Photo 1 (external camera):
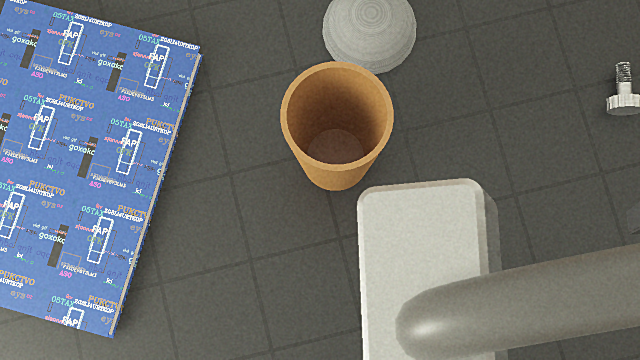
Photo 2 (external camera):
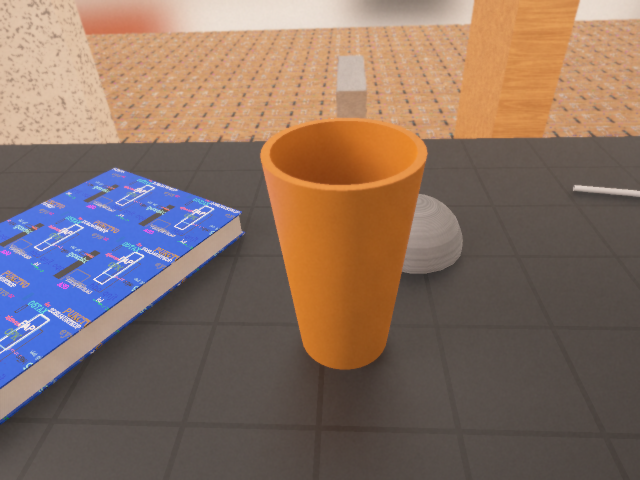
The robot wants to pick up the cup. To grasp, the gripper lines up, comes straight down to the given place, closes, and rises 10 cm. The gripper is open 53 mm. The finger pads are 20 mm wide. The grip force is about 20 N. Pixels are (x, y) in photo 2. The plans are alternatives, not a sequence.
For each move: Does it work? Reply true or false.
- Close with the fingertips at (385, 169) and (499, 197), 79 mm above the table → false
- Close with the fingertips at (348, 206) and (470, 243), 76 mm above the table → true
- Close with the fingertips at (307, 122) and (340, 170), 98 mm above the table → true
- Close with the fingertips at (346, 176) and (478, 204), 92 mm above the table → true
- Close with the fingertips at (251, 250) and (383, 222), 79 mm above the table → false
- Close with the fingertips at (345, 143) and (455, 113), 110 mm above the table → false
